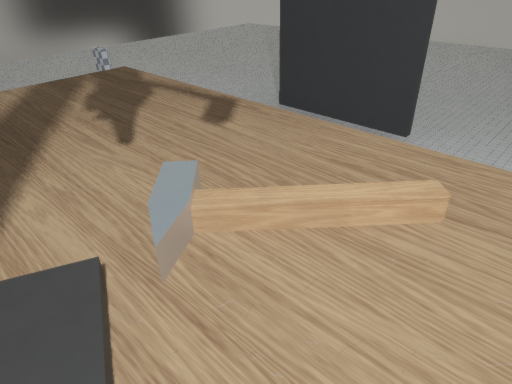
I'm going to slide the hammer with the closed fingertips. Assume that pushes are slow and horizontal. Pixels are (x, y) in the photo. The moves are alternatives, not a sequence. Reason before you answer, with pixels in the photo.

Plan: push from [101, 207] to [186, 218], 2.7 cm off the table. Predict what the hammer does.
Center of mass: [189, 205]
Looking along the push, its line passes 3.4 cm right of the center of mass.
Pushing on the right turns it counterclockwise.
Answer: It slides, and turns counterclockwise by about 30° (seen from above).

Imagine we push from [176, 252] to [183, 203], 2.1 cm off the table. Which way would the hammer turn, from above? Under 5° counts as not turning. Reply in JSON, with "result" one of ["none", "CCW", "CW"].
Center of mass: [189, 205]
Looking along the push, its line passes 0.4 cm left of the center of mass.
The fingertip meets that side 71° from head-on, so it slides along it, and the force ends up left of the center of mass.
That turns it clockwise.
Answer: {"result": "CW"}
